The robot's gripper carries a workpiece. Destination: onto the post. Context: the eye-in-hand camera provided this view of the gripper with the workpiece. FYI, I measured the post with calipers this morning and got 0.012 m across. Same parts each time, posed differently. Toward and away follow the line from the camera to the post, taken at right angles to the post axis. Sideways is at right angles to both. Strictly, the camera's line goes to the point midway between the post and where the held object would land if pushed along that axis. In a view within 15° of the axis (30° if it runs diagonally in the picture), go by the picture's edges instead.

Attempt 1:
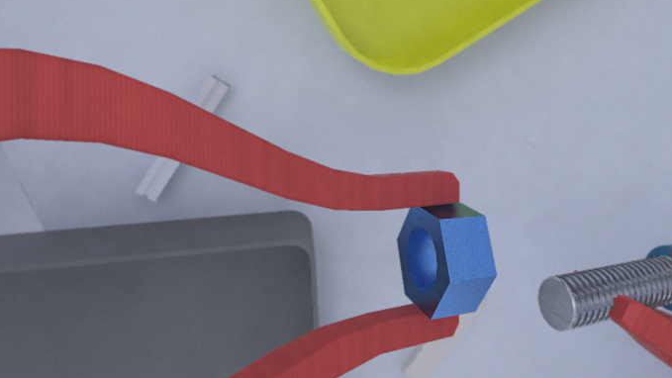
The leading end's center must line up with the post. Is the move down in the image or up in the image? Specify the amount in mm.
13.1 mm down

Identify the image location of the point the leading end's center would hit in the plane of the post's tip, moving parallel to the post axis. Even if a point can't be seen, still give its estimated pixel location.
[550, 241]

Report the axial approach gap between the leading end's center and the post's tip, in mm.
22.7

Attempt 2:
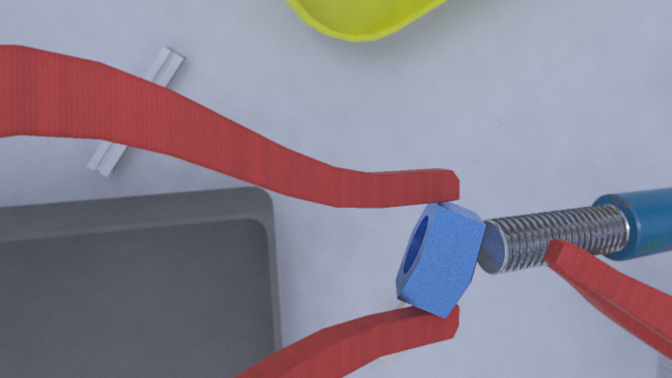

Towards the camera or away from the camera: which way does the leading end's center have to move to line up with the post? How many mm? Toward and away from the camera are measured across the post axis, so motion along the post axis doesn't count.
2.4 mm away

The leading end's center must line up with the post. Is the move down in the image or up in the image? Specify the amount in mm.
2.4 mm up

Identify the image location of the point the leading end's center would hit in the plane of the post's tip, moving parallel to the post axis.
[497, 257]

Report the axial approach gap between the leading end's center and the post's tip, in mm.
8.8

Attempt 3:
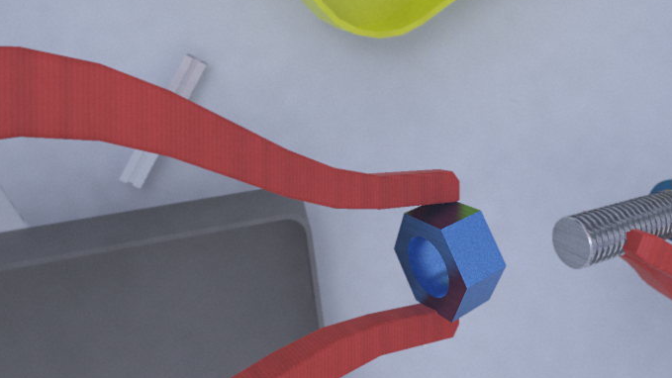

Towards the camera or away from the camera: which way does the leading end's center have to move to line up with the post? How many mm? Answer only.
2.0 mm towards

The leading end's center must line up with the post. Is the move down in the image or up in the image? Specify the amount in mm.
5.2 mm down

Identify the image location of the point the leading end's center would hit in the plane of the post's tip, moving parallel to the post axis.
[556, 222]

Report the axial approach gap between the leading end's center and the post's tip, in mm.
25.7
